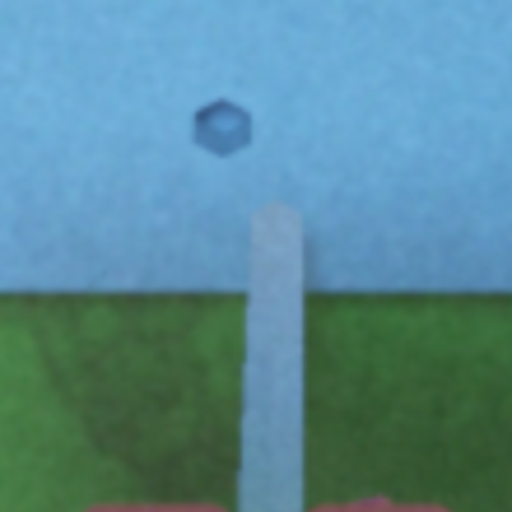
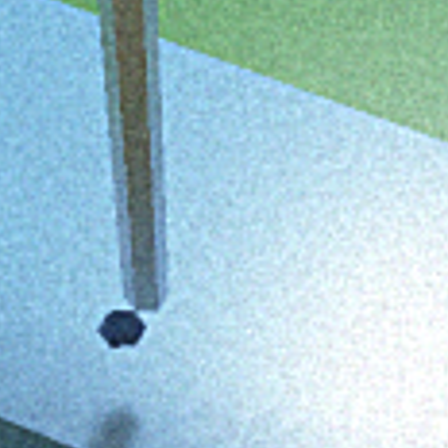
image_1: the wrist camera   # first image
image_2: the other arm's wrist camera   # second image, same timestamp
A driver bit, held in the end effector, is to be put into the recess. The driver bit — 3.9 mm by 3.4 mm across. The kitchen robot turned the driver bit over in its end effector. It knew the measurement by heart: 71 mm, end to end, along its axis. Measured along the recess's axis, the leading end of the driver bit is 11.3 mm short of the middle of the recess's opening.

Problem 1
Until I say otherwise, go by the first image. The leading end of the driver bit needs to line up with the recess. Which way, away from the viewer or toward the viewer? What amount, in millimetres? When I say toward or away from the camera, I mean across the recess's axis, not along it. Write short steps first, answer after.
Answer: The first image: leading end at [277, 225], recess at [222, 128]
The second image: leading end at [146, 297], recess at [122, 328]
Let g be the gap along the axis, d the offset away from the first image's camera, and s the offset to the right in the first image
s ≈ 4.1 mm
In the first image it looks 6.2 mm out along the axis: 0.4 g + 0.92 d - 0.03 s = 6.2
In the second image it looks 2.5 mm out along the axis: 0.52 g - 0.7 d - 0.48 s = 2.5
Solving: g = 11.3 mm, d = 2.0 mm
Final answer: 2.0 mm toward
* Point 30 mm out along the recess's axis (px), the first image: [207, 326]
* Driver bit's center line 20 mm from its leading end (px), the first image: [274, 369]
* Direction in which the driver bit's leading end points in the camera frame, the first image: [0.00, -0.45, 0.89]
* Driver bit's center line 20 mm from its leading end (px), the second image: [137, 153]
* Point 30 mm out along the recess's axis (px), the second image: [103, 125]
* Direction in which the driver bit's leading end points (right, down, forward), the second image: [-0.06, 0.53, 0.84]
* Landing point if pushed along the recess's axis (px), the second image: [150, 362]
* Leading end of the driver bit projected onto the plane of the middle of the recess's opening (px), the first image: [278, 157]
